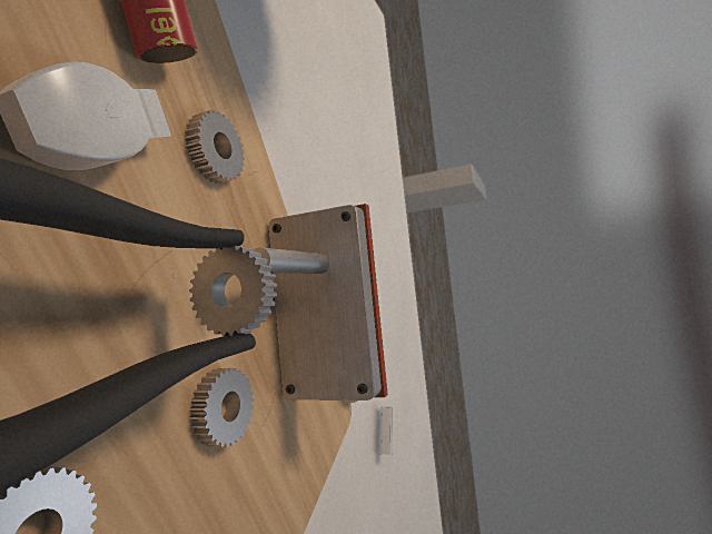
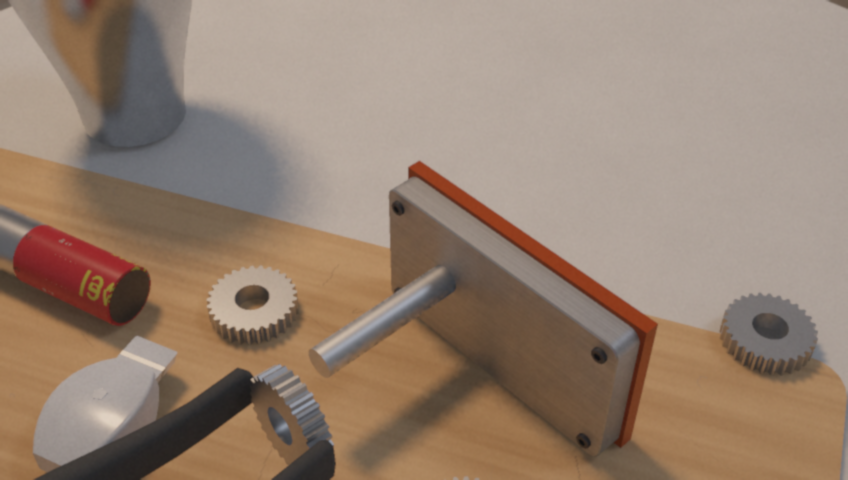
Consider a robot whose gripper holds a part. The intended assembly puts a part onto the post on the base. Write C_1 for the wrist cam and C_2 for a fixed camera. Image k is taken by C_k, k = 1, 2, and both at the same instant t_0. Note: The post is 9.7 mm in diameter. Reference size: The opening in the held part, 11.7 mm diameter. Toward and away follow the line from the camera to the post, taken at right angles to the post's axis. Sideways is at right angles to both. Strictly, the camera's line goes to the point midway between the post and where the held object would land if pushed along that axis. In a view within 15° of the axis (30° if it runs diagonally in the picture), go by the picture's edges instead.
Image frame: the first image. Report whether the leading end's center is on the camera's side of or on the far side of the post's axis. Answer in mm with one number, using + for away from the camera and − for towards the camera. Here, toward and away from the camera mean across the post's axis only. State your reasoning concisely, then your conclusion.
The first image: leading end at [239, 290], post at [259, 260]
The second image: leading end at [301, 413], post at [319, 363]
Let g be the gap along the axis, d the offset away from the first image's camera, and s the offset downward in the first image
s ≈ 11.0 mm
In the first image it looks 6.2 mm out along the axis: 0.58 g + 0.81 d - 0.05 s = 6.2
In the second image it looks 11.3 mm out along the axis: 0.93 g + 0.32 d - 0.17 s = 11.3
Solving: g = 15.0 mm, d = -2.4 mm
So: -2.4
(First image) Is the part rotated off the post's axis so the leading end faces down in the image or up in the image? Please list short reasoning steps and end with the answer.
Leading end at [239, 290]
10 mm back along its center line: [220, 289]
If it were straight, that would be at [219, 291]
The difference has a component of 1.6 px up in the image
At about 3.12 px/mm, that's 1.6 / 3.12 = 0.5 mm
Its back end leans asin(0.5 / 10) = 3° that way, so its leading end points down in the image
So: down
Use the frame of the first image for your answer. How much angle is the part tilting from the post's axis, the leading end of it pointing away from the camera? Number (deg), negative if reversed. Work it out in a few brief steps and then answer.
Leading end at [239, 290]
10 mm back along its center line: [220, 289]
If it were straight, that would be at [219, 291]
The difference has a component of 1.1 px towards the camera
At about 2.5 px/mm, that's 1.1 / 2.5 = 0.4 mm
Its back end leans asin(0.4 / 10) = 2° that way, so its leading end points away from the camera
So: 2
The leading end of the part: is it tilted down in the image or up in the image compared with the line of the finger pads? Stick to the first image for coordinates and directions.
down
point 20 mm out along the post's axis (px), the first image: [223, 258]
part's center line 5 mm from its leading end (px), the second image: [286, 422]
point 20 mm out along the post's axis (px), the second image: [262, 401]
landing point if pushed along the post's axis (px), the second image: [343, 383]
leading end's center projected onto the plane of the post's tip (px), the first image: [264, 289]
